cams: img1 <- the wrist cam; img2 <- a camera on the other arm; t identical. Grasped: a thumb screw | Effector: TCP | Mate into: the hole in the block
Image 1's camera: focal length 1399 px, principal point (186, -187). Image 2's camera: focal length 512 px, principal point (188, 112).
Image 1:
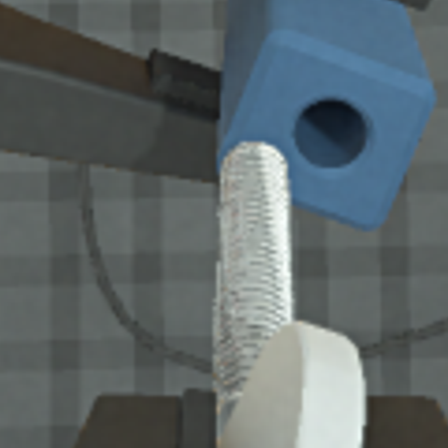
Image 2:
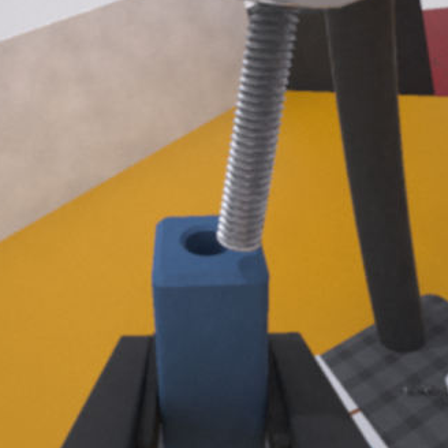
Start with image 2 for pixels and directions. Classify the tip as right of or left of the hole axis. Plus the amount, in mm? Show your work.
Tip at (238, 240), hole at (207, 239)
Gap along the axis ≈ 3.6 mm
Pushed straight in, it lands at (238, 263)
Its miss has a component of 31.3 px right
Scale that way ≈ 7.17 px/mm
Offset = 31.3 / 7.17 = 4.4 mm
So: 4.4 mm right
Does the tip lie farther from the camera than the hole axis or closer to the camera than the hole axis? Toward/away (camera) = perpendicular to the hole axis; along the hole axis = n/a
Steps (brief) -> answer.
Image 2: tip at (238, 240), hole at (207, 239)
Image 1: tip at (254, 169), hole at (330, 136)
Let g be the gap along the axis, d the offset away from image 2's camera, and s the offset to the right in image 2
s ≈ 4.4 mm
In image 2 it looks -0.2 mm out along the axis: 0.83 g + 0.55 d - 0.02 s = -0.2
In image 1 it looks -7.1 mm across the axis (right is positive): 0.84 d - 0.54 s = -7.1
Solving: g = 3.6 mm, d = -5.6 mm
So: Closer
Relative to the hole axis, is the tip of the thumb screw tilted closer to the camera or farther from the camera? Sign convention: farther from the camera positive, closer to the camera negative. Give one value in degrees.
-4
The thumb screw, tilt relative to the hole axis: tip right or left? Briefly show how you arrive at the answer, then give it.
Tip at (238, 240)
30 mm back along its center line: (274, 11)
If it were straight, that would be at (238, 11)
The difference has a component of 37.2 px right
At about 8.82 px/mm, that's 37.2 / 8.82 = 4.2 mm
Its rear end leans asin(4.2 / 30) = 8° that way, so its tip points left
So: Left
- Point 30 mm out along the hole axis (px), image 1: (354, 305)
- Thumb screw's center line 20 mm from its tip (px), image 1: (254, 316)
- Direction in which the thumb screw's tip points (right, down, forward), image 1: [0.05, -0.32, 0.95]
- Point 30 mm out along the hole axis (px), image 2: (201, 34)
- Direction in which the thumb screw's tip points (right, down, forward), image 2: [-0.11, 0.95, 0.28]
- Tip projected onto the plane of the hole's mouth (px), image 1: (254, 152)
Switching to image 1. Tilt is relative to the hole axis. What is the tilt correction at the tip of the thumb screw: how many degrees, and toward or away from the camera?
9° away from the camera
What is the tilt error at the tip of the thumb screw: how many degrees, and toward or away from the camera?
9° toward the camera
